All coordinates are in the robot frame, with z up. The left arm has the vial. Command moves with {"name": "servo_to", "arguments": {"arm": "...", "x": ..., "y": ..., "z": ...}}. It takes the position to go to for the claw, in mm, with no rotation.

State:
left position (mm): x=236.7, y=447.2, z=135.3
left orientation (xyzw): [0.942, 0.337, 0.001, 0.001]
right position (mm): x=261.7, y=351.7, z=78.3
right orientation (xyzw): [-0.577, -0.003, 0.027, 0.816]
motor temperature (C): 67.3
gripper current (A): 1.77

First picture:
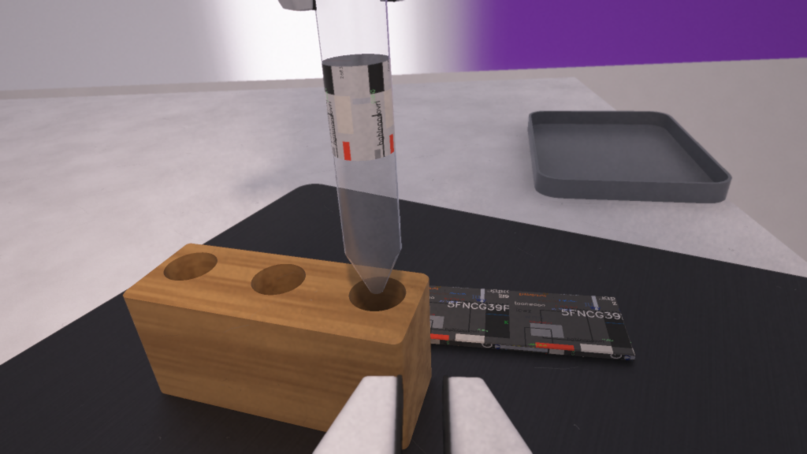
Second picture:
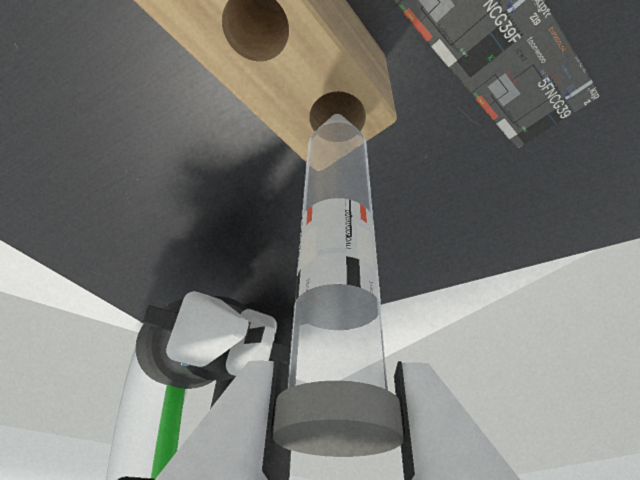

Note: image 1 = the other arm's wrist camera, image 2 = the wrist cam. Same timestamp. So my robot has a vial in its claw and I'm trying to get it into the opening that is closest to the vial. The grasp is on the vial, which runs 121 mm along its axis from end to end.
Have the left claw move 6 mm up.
{"name": "servo_to", "arguments": {"arm": "left", "x": 236.7, "y": 447.2, "z": 141.3}}
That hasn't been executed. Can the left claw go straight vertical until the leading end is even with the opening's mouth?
{"name": "servo_to", "arguments": {"arm": "left", "x": 236.7, "y": 447.2, "z": 133.6}}
